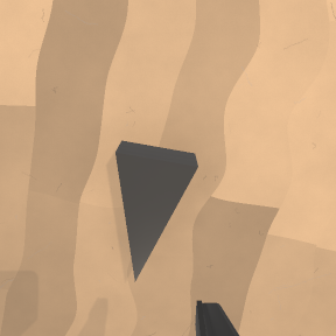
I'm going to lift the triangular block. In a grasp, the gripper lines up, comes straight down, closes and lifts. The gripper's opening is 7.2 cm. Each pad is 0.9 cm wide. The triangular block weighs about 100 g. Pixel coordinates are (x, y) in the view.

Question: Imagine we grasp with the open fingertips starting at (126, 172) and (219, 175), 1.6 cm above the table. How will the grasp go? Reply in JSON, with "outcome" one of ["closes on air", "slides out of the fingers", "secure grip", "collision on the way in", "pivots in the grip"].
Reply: {"outcome": "collision on the way in"}
